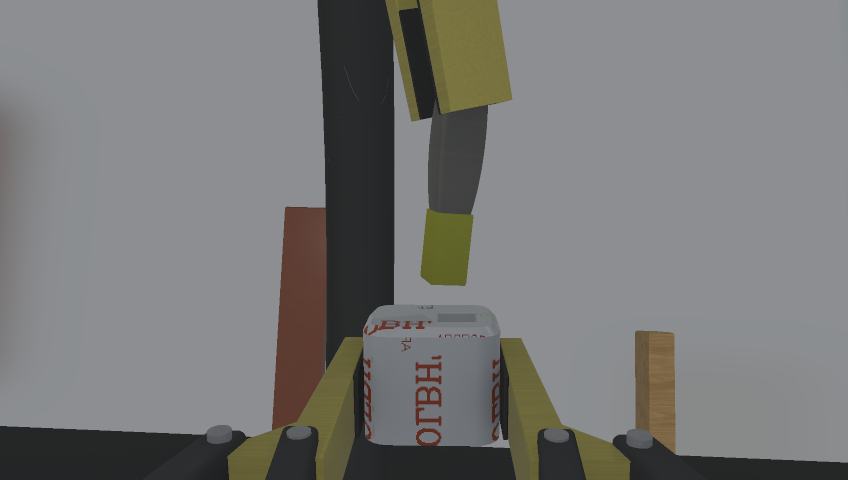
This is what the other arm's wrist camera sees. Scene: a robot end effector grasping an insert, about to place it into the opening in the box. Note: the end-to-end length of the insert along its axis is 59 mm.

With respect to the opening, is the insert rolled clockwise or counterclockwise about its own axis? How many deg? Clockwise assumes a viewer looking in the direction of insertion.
counterclockwise, 18.8°
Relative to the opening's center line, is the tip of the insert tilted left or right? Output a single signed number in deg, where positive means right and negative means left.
-5.9
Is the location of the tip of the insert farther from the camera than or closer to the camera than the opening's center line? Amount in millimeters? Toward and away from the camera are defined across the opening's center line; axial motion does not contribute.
farther, 0.2 mm
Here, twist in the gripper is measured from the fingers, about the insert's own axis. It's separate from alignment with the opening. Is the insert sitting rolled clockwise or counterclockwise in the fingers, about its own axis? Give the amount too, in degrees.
clockwise, 4.9°
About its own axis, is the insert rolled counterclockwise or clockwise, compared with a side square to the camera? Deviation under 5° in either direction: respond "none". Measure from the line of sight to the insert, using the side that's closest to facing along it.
counterclockwise
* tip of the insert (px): [442, 281]
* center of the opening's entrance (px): [457, 316]
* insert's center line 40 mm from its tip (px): [458, 127]
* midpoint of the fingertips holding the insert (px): [459, 111]
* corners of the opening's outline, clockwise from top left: [438, 312], [475, 312], [476, 321], [438, 321]
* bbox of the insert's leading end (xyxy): [421, 276, 464, 285]
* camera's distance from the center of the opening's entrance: 16.9 cm
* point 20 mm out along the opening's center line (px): [457, 241]
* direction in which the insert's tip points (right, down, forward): [-0.10, 0.99, 0.14]
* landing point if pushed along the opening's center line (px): [442, 316]
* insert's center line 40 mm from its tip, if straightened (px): [442, 127]
